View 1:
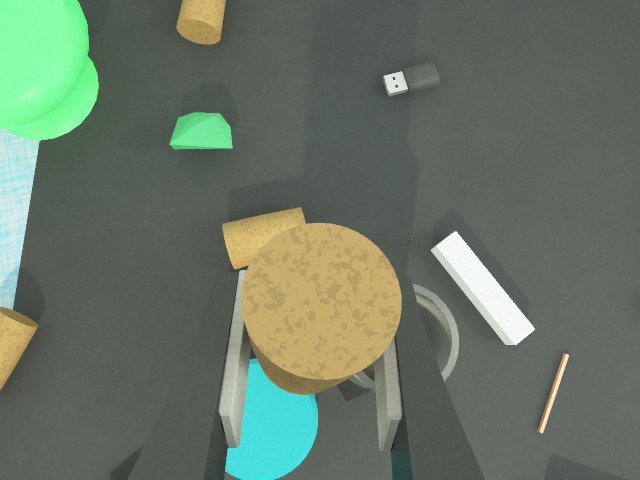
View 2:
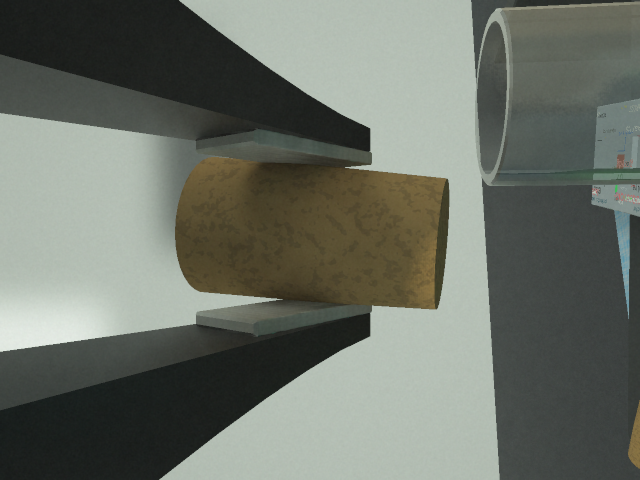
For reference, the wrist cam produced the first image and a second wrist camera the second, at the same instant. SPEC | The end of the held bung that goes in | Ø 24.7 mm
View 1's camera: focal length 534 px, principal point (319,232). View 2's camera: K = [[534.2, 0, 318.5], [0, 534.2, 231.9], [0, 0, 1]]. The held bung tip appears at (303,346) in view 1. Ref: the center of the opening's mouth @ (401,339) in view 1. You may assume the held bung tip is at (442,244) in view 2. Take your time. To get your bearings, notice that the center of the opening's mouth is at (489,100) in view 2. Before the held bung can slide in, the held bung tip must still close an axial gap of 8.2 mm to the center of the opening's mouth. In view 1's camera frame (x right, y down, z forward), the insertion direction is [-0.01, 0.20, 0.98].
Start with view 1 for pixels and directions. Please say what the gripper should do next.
Tilt the held bung's back end 5 degrees left and 11 degrees toward the bottom of the picture, pivoting on its tip. Shift the held bung 2.47 cm right and 0.17 cm toward the top of the picture. Then guide it straight in.
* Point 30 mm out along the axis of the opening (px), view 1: (426,338)
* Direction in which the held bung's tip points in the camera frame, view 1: [-0.10, 0.38, 0.92]
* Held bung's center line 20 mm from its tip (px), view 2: (329,234)
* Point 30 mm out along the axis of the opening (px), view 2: (316,105)
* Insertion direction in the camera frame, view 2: [0.99, 0.00, -0.11]
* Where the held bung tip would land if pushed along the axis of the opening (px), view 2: (492,244)
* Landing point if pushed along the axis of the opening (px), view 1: (304,346)
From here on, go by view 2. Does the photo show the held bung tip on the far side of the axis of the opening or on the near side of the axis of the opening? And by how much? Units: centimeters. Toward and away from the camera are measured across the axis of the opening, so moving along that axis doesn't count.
Near side, 0.50 cm
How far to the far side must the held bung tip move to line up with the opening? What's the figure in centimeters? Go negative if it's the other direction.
0.50
